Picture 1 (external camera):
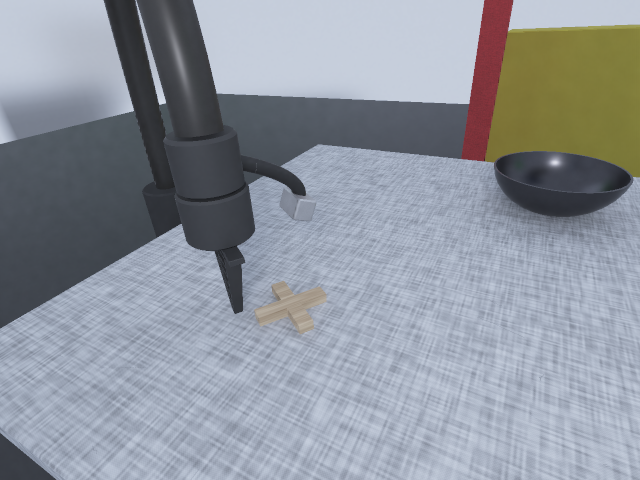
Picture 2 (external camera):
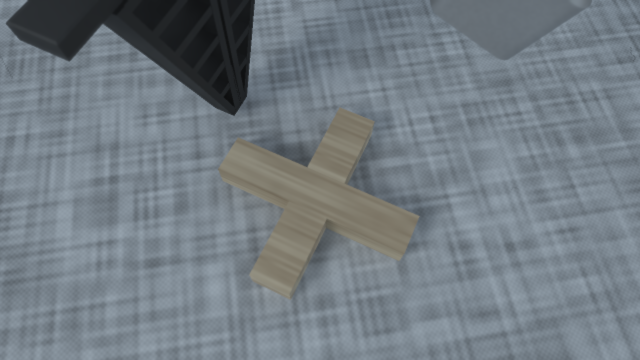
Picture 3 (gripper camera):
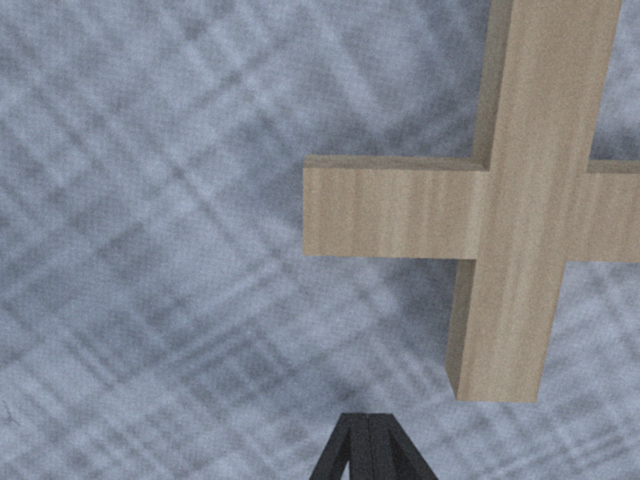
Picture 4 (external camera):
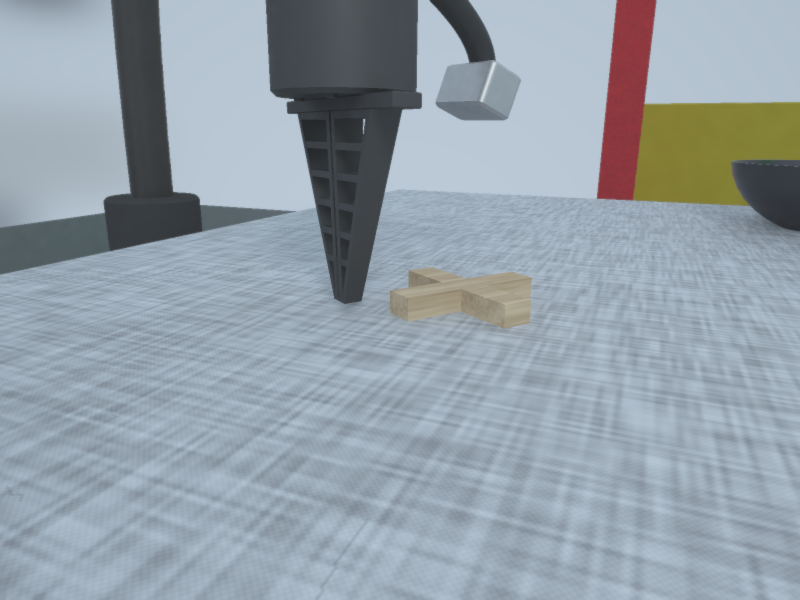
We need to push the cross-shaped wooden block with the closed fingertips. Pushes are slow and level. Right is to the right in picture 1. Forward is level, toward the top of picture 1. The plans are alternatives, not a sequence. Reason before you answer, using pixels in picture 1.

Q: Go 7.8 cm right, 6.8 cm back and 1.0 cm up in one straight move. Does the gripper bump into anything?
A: Path of the gripper's tip: (237, 309) to (307, 348)
Height above the table: 0.4 cm to 1.4 cm
After 2.5 cm, a finger hits the cross-shaped wooden block at (257, 315).
Answer: Yes

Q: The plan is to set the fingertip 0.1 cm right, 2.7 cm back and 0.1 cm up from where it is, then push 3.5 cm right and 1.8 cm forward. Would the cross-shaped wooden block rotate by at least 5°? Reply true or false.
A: Center of mass: (291, 305)
Path: (233, 326) to (270, 313)
The line of the push goes through the center of mass.
That leaves almost no lever to turn it.
Answer: false

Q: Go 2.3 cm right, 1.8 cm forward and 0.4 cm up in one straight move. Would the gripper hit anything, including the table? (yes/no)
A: Path of the gripper's tip: (237, 309) to (260, 295)
Height above the table: 0.4 cm to 0.8 cm
Nothing is in the way.
Answer: no

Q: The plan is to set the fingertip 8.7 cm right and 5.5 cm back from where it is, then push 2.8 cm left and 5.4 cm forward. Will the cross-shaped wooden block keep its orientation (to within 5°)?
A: Center of mass: (291, 305)
Path: (318, 345) to (292, 308)
The line of the push goes through the center of mass.
That leaves almost no lever to turn it.
Answer: Yes.

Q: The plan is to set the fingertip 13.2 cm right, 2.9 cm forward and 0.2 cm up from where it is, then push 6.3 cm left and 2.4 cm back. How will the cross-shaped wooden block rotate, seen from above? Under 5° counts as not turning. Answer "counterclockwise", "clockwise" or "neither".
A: Center of mass: (291, 305)
Path: (357, 286) to (301, 302)
Looking along the push, its line passes 0.1 cm left of the center of mass.
That leaves almost no lever to turn it.
Answer: neither
